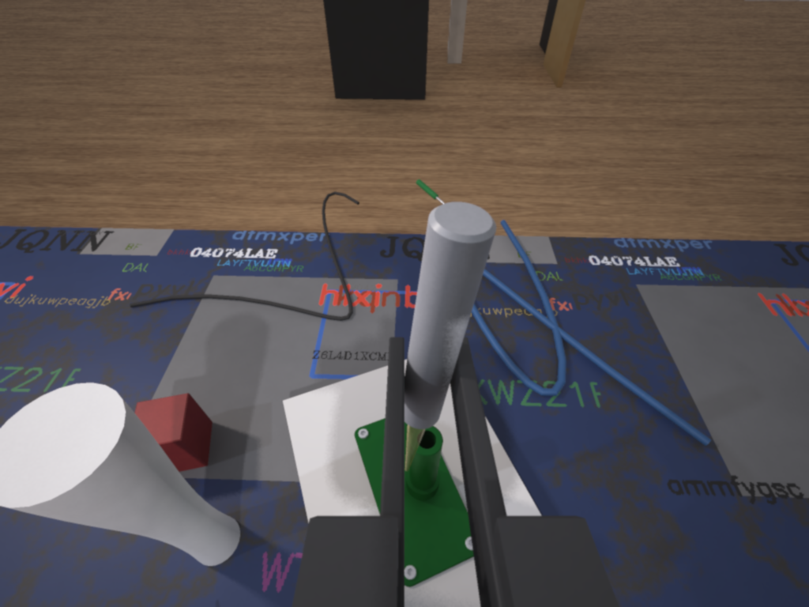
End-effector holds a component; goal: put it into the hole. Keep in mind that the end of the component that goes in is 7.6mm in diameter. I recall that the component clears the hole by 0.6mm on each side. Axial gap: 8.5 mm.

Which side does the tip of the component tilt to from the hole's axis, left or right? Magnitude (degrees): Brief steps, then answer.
Tip at [406, 469]
50 mm back along its center line: [420, 408]
If it were straight, that would be at [407, 414]
The difference has a component of 12.6 px right
At about 3.11 px/mm, that's 12.6 / 3.11 = 4.1 mm
Its rear end leans asin(4.1 / 50) = 5° that way, so its tip points left
Answer: 5 degrees left
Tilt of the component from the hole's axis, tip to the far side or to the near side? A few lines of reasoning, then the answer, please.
If it were straight, the component would be seen about 19° from end-on
It's seen about 22° from end-on
Its rear end leans 22 - 19 = 3° to the far side, so its tip points to the near side
Answer: near side
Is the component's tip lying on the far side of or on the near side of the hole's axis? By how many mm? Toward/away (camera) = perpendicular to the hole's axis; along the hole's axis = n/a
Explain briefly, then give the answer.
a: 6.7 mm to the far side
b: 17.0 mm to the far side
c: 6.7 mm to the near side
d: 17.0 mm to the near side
Tip at [406, 469], hole at [426, 439]
Gap along the axis ≈ 8.5 mm
Pushed straight in, it lands at [406, 476]
Its miss has a component of 38.5 px to the near side
Scale that way ≈ 2.26 px/mm
Offset = 38.5 / 2.26 = 17.0 mm
Answer: d
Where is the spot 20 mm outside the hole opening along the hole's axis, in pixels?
[428, 419]
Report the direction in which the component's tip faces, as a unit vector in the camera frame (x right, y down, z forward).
[-0.08, 0.70, 0.71]
